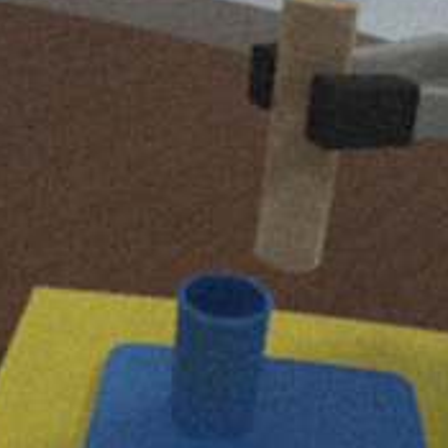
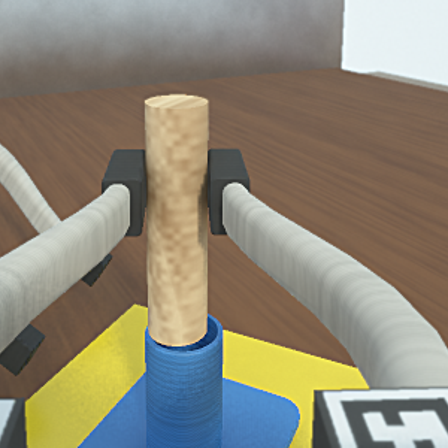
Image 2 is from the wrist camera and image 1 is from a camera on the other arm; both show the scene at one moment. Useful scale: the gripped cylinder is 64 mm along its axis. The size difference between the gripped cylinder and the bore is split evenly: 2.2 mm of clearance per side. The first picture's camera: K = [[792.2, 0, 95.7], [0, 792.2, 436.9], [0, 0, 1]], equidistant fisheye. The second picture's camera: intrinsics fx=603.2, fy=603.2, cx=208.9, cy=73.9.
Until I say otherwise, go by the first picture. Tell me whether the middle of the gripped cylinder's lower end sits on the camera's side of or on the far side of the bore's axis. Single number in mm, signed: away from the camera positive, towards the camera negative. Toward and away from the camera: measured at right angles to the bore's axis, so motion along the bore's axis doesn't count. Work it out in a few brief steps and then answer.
The first picture: tip at (287, 254), bore at (225, 295)
The second picture: tip at (177, 328), bore at (184, 330)
Let g be the gap along the axis, d the offset away from the first picture's camera, and s the offset to the right in the first picture
s ≈ 13.9 mm
In the first picture it looks 12.2 mm out along the axis: 0.85 g + 0.52 d - 0.02 s = 12.2
In the second picture it looks -1.8 mm across the axis (right is positive): 0.85 d - 0.53 s = -1.8
Solving: g = 10.7 mm, d = 6.5 mm
So: 6.5
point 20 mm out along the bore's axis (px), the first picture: (233, 224)
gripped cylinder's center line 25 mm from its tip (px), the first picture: (301, 162)
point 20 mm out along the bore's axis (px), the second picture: (184, 269)
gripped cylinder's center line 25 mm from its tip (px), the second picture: (177, 243)
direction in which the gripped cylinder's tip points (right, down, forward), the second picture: [0.00, 0.98, 0.17]
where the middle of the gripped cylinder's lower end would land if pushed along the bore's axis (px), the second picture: (177, 362)
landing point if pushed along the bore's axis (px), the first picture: (281, 290)
